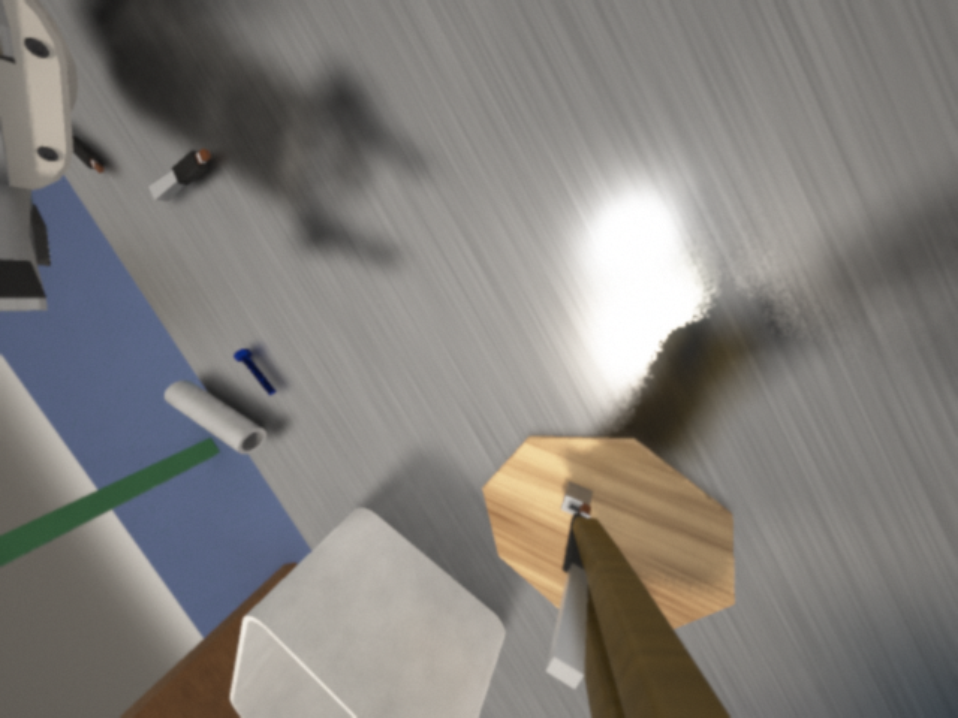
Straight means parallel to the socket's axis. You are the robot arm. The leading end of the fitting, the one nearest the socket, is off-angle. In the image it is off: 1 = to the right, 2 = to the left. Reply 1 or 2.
2
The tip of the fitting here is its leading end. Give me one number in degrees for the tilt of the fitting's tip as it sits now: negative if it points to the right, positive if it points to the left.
+2°
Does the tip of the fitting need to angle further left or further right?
Further right
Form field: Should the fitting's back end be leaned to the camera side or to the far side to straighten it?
The back end should be leaned 2° to the far side.
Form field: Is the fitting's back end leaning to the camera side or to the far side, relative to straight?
The back end leans 2° to the camera side.
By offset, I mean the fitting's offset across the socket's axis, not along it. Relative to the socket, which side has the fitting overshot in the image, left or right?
Right
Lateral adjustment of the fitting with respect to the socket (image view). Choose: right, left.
Left
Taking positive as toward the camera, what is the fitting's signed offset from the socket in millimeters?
+2.9 mm
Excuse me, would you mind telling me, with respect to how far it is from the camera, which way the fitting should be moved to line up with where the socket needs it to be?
Farther from the camera
